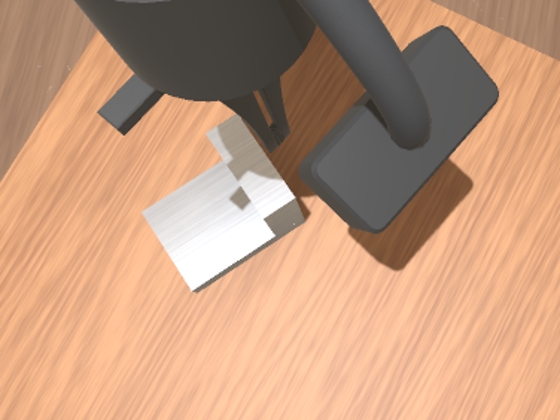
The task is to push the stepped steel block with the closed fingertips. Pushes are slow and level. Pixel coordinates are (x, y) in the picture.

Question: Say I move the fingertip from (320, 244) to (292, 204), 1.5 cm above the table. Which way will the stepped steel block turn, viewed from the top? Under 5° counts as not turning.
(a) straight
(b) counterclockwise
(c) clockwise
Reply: b
